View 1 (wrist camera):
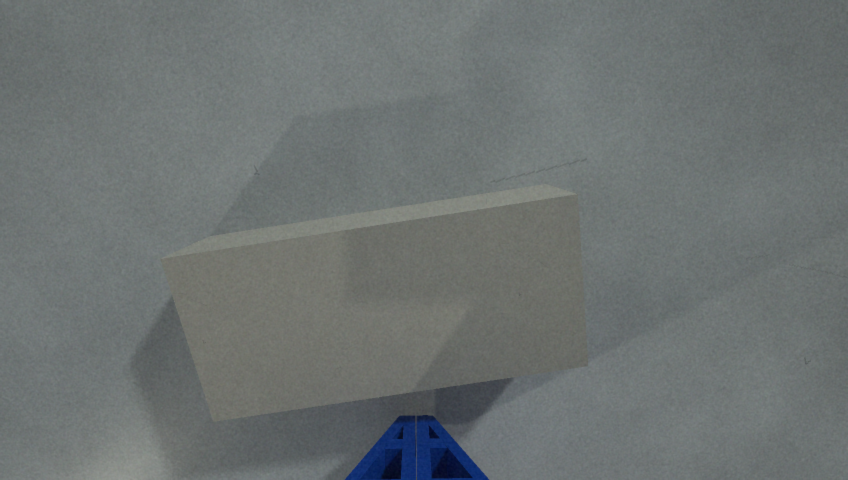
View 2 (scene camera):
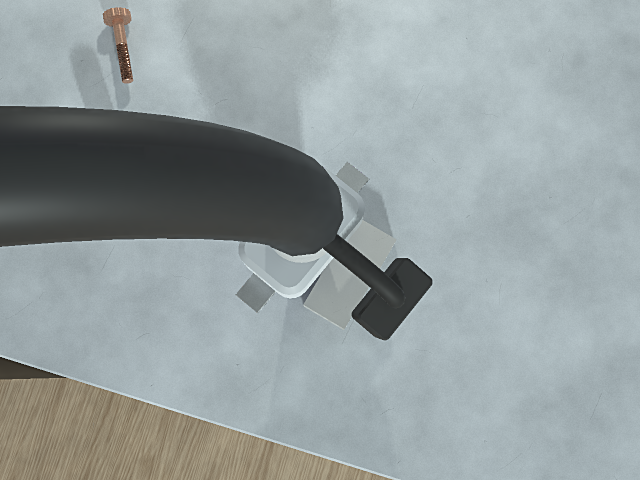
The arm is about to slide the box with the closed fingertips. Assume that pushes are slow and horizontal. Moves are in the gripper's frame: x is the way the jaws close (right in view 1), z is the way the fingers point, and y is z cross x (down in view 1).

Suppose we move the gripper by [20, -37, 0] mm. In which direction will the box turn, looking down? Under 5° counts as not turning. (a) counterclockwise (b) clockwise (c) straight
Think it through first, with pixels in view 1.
The push goes from [416, 443] to [494, 315].
In view 1, it goes mostly up.
The center of mass is at [387, 297]. Projected to the push's height, it's at [388, 293].
The push's line passes right of the center of mass.
Pushing up, right of the center of mass, turns it counterclockwise.
Answer: a
